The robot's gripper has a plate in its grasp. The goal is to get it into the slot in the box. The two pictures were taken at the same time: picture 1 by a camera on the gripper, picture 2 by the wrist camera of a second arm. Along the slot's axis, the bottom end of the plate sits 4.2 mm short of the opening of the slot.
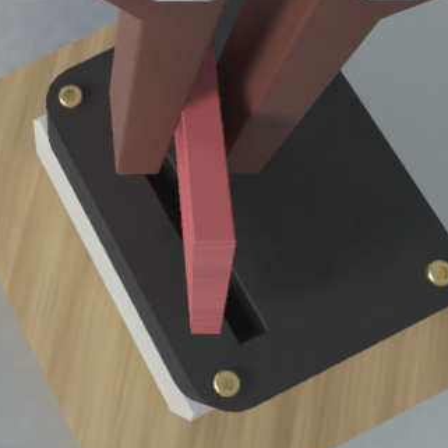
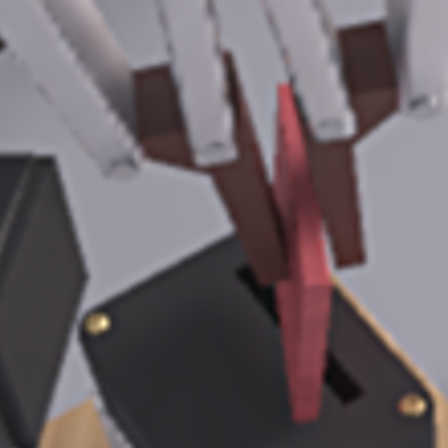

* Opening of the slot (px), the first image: (189, 222)
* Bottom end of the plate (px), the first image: (194, 208)
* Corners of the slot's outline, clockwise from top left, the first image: (117, 123), (142, 111), (267, 330), (240, 344)
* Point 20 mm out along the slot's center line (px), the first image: (207, 204)
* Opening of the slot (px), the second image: (295, 329)
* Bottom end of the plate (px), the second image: (292, 325)
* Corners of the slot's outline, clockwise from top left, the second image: (232, 270), (252, 259), (365, 393), (343, 406)
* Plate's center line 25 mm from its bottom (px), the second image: (297, 261)
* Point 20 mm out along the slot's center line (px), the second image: (284, 268)
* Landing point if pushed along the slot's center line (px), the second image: (295, 337)
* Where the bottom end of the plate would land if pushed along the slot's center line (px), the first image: (190, 212)
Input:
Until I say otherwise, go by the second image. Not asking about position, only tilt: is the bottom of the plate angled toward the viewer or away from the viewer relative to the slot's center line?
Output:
Away
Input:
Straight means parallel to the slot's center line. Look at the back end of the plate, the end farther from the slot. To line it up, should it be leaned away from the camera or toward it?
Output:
Away
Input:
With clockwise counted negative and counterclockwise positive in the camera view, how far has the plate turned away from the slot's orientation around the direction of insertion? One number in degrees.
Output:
-26°
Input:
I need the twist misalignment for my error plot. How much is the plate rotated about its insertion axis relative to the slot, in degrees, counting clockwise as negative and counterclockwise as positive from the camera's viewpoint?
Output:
-26°
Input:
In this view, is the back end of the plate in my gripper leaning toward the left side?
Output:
No
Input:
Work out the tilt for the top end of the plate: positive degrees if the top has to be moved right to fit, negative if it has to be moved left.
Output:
-7°
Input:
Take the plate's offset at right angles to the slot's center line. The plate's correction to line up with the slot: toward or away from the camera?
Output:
Away
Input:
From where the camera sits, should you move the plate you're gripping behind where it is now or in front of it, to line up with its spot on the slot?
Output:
Behind
